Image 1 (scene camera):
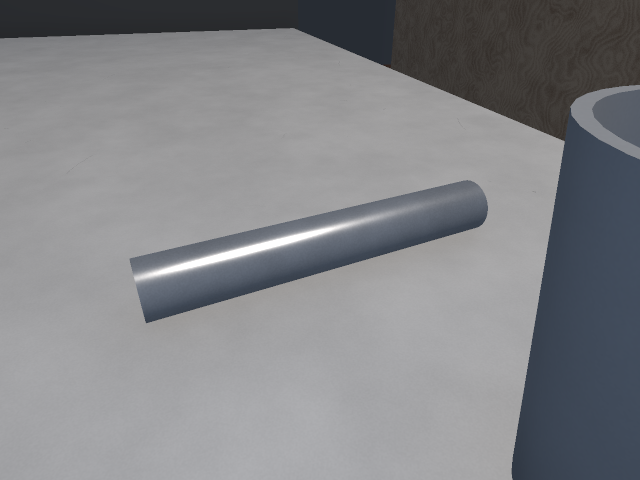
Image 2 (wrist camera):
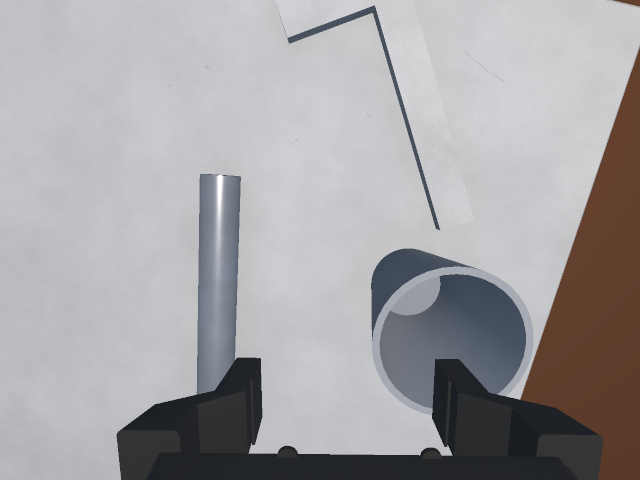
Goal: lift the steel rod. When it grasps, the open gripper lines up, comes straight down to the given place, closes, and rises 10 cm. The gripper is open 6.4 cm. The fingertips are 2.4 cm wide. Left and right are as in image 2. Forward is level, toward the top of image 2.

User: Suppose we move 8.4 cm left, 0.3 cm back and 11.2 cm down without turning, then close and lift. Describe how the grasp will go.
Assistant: It slips out of the fingers as they lift.

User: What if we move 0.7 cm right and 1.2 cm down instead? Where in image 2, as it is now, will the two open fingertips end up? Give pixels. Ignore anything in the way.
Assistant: (283, 371) and (442, 372)

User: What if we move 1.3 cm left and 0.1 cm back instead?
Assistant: (228, 389) and (399, 391)

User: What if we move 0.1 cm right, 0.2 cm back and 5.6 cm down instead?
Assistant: (281, 330) and (404, 331)

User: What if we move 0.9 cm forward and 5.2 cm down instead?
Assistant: (278, 315) and (405, 315)
